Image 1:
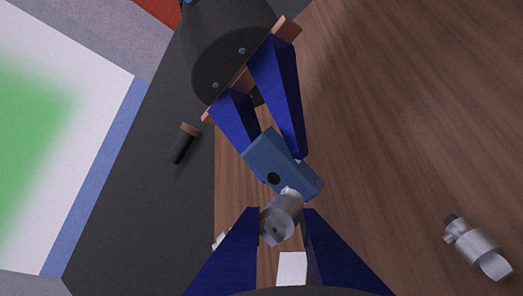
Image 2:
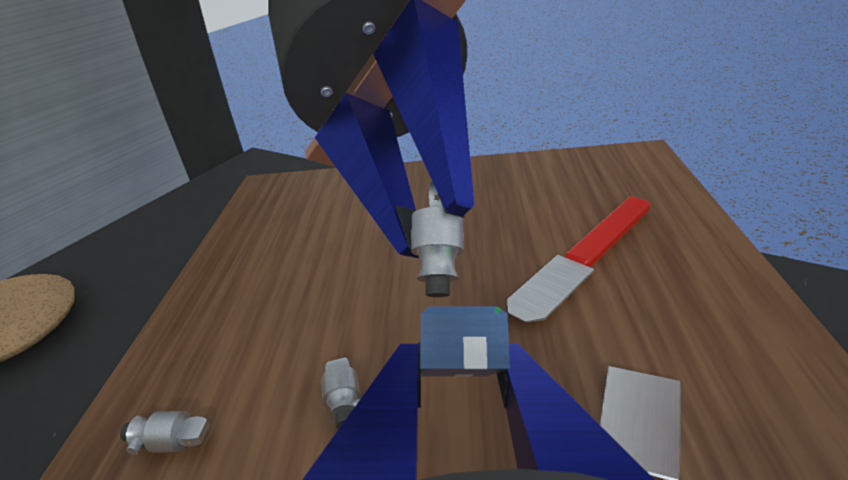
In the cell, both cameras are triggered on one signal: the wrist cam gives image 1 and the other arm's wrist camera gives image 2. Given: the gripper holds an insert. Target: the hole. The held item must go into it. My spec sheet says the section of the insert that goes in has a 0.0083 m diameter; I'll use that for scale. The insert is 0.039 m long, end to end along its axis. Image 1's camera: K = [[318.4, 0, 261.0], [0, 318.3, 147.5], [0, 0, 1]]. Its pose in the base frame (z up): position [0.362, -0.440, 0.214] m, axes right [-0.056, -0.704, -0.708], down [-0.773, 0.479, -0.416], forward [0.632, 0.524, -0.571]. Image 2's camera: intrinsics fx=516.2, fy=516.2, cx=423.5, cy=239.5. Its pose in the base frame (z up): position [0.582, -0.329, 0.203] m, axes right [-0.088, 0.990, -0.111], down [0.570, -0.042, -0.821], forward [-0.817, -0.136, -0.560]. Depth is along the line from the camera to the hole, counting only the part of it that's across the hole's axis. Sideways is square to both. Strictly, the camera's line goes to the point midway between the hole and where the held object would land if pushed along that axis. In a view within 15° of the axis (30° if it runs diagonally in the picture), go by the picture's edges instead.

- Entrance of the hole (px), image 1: (273, 178)
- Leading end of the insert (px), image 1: (294, 195)
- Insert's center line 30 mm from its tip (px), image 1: (274, 226)
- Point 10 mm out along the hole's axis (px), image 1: (267, 186)
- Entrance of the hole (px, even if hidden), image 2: (469, 318)
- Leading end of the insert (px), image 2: (437, 295)
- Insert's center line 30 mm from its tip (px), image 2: (437, 211)
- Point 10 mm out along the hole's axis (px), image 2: (468, 286)
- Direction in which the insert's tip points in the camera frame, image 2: [0.00, 0.96, -0.30]
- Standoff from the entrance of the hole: 9.9 mm
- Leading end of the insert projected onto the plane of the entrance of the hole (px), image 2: (438, 324)
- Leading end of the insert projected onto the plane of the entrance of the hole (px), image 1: (299, 187)
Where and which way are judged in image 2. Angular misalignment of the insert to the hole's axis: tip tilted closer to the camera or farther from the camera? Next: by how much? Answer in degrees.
0 degrees
